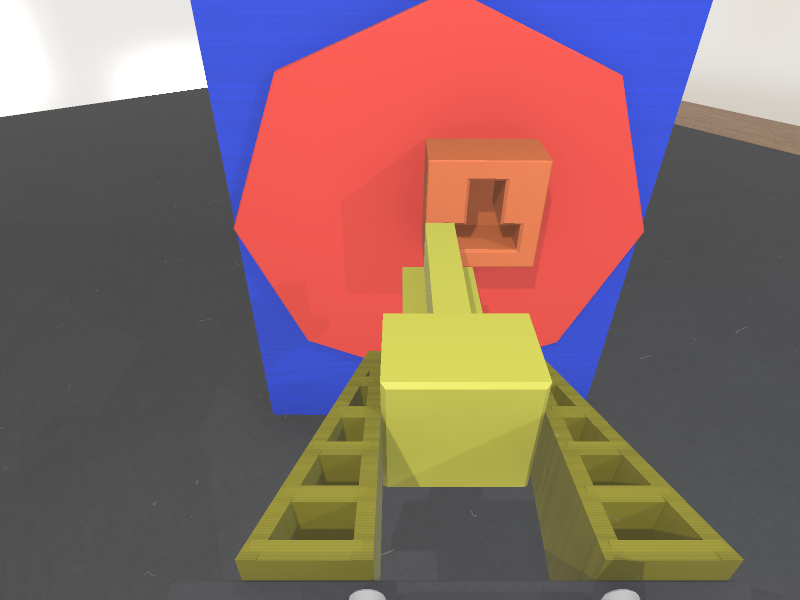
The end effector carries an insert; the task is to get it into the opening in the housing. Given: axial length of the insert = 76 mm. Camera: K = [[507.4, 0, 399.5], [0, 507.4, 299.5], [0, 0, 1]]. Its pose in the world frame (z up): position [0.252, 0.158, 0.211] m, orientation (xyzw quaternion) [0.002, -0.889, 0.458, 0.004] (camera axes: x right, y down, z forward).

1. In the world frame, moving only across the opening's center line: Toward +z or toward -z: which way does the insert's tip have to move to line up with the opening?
+z

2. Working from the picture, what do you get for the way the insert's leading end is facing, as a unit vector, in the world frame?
[0.00, -1.00, 0.00]

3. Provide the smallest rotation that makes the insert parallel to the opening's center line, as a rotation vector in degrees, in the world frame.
[0, 0, 0]

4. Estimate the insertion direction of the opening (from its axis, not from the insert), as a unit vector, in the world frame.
[0.00, -1.00, 0.00]

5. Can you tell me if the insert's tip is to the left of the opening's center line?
yes

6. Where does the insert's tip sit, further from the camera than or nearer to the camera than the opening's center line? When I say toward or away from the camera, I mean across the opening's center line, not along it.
further

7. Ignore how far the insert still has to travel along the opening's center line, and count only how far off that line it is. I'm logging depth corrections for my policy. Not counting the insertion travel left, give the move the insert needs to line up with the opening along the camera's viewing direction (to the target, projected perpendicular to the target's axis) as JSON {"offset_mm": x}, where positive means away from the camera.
{"offset_mm": -2}

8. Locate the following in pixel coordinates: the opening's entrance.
[484, 217]

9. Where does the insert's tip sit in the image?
[438, 255]

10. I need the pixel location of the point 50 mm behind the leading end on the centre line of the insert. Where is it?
[450, 357]

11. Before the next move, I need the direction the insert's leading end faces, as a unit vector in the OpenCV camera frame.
[0.00, -0.58, 0.81]

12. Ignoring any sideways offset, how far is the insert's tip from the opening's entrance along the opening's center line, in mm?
15 mm

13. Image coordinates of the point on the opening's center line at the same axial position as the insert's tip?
[490, 239]

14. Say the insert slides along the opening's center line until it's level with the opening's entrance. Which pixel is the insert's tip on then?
[435, 233]

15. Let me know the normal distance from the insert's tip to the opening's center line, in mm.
18 mm
